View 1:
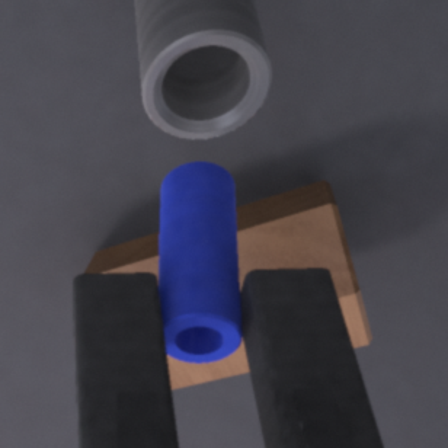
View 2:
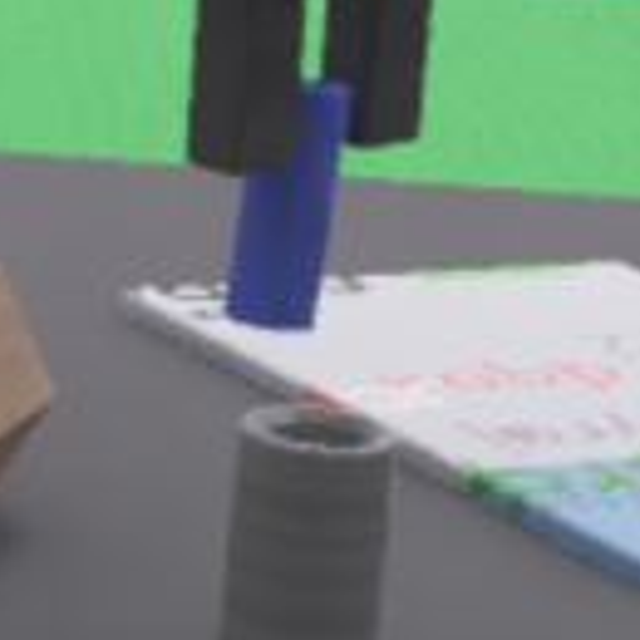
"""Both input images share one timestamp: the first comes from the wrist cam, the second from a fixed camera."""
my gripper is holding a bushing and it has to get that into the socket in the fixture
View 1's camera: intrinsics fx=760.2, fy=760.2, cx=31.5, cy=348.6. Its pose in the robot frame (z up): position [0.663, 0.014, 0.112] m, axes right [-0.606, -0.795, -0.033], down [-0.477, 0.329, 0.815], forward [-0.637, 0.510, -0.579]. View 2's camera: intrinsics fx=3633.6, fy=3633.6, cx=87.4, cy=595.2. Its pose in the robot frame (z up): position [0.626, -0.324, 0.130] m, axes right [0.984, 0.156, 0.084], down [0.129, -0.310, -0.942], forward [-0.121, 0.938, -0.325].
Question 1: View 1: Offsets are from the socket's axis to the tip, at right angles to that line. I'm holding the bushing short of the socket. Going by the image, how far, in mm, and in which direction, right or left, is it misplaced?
3 mm, left
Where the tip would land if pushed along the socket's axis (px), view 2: [259, 404]
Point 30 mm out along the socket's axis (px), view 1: [234, 262]
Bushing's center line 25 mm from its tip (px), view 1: [199, 340]
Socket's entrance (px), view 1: [206, 90]
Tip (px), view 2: [268, 321]
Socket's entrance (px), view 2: [320, 427]
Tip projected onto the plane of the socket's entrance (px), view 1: [191, 145]
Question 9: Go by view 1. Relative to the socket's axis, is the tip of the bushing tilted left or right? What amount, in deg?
Right, 4.7°
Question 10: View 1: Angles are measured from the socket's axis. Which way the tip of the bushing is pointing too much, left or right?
It points too much to the right.
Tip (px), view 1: [197, 189]
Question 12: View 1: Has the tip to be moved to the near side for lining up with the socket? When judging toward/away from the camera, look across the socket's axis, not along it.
Yes
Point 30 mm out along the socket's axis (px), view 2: [351, 141]
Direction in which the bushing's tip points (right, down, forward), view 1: [0.12, -0.81, 0.57]
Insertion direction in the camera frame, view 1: [0.03, -0.81, 0.58]
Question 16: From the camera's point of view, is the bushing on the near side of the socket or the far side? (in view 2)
The far side.
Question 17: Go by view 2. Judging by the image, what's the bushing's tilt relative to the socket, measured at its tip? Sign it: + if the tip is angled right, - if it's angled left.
-2.9°
